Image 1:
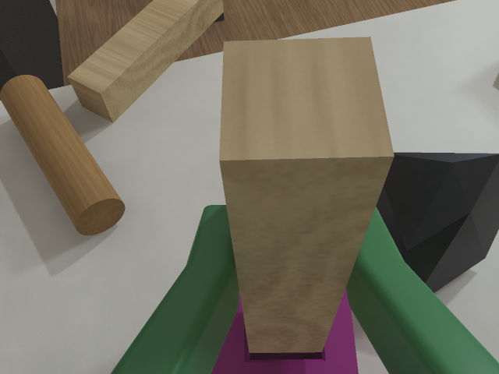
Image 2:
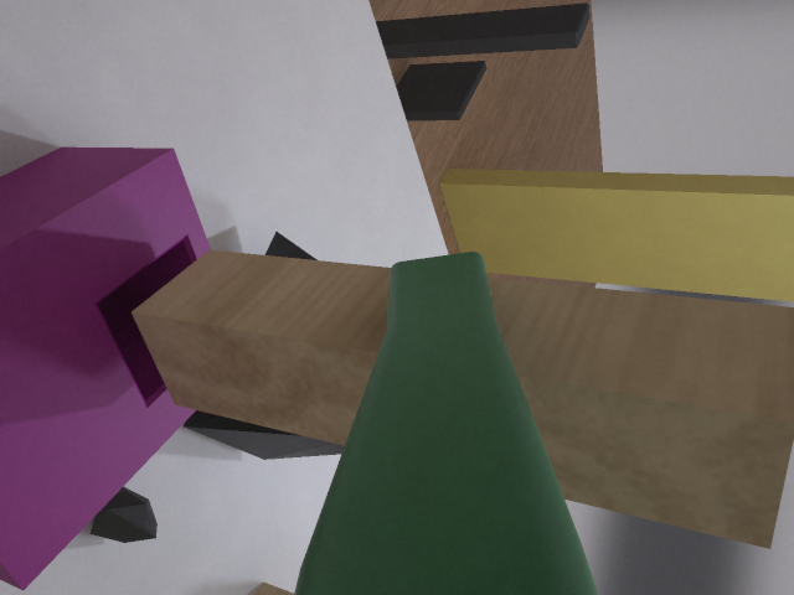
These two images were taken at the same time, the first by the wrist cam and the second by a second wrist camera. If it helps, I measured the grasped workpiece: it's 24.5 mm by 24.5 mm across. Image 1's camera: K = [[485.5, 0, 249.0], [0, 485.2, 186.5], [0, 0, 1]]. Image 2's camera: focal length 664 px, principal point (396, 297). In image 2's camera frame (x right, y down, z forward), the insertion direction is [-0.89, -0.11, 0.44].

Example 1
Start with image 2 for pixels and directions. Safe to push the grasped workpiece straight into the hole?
Yes. It's lined up and straight, so slide it straight in.
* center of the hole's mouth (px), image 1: (283, 321)
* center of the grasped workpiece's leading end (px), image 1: (284, 316)
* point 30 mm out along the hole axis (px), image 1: (285, 293)
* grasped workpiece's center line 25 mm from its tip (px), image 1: (285, 291)
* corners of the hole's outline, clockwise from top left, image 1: (247, 287), (316, 286), (322, 358), (247, 359)
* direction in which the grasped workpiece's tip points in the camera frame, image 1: [0.04, 0.53, 0.85]
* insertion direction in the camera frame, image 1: [0.04, 0.53, 0.85]
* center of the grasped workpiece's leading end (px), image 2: (192, 326)
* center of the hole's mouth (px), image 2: (167, 319)
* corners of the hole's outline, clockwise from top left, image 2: (100, 304), (186, 240), (221, 332), (148, 402)
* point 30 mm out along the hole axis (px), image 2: (275, 337)
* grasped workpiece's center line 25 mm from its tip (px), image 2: (285, 341)
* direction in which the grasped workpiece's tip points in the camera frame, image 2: [-0.89, -0.11, 0.45]
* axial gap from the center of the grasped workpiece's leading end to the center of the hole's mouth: 8.0 mm
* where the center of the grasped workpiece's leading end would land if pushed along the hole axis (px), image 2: (165, 321)
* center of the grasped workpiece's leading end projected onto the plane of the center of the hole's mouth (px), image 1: (283, 323)
